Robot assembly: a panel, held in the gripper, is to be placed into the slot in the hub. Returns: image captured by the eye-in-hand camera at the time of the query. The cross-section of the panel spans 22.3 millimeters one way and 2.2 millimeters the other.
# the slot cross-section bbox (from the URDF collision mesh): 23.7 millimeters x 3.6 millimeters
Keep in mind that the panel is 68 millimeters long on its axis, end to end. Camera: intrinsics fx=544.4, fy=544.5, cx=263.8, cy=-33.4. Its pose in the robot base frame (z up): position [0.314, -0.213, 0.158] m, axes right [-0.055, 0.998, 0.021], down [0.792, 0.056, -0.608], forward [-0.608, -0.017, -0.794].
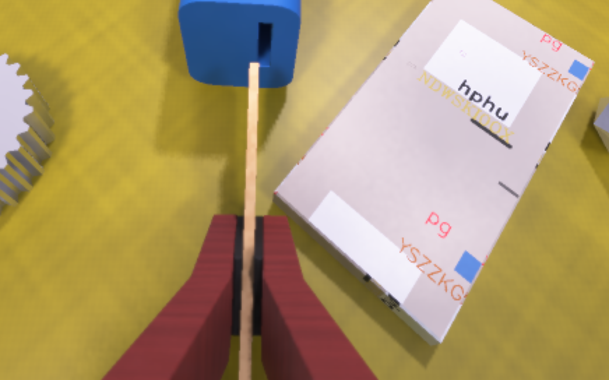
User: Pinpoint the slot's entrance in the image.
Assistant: (264, 46)

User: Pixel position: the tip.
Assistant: (254, 77)

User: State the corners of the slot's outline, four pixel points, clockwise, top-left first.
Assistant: (258, 23), (272, 23), (269, 66), (257, 66)

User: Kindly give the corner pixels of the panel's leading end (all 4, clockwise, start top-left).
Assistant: (249, 62), (258, 62), (258, 90), (250, 90)

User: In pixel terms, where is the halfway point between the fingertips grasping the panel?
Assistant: (249, 249)

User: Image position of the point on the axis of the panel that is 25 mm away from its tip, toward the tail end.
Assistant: (251, 176)

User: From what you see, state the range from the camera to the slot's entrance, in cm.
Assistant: 15.0 cm

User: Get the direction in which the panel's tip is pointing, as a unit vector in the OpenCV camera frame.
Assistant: [0.02, -0.86, 0.51]

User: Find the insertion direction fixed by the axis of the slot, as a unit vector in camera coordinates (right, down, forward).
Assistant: [0.05, -0.79, 0.61]

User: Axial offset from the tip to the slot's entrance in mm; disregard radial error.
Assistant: 8.6 mm

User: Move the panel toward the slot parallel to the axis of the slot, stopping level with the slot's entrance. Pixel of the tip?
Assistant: (256, 48)

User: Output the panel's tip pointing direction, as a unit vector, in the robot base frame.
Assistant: [-0.99, -0.04, 0.12]

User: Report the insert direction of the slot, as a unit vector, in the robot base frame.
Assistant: [-1.00, 0.00, 0.00]

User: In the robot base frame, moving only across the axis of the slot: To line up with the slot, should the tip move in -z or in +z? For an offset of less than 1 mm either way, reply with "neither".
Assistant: +z

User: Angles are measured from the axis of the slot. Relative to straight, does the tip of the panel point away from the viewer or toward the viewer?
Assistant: toward

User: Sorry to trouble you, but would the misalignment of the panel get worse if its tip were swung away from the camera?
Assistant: No

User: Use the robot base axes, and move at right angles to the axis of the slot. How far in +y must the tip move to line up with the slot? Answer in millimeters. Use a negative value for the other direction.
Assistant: 2.2

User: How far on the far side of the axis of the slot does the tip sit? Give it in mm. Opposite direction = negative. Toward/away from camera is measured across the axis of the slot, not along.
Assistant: 1.8

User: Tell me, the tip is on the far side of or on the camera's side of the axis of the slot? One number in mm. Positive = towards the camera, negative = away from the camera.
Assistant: -1.8

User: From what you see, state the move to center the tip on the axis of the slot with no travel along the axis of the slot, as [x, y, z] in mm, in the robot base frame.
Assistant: [0.0, 2.2, 1.7]

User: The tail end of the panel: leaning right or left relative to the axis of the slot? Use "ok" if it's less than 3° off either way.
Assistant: ok

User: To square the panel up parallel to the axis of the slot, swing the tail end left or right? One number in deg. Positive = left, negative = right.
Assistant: 2
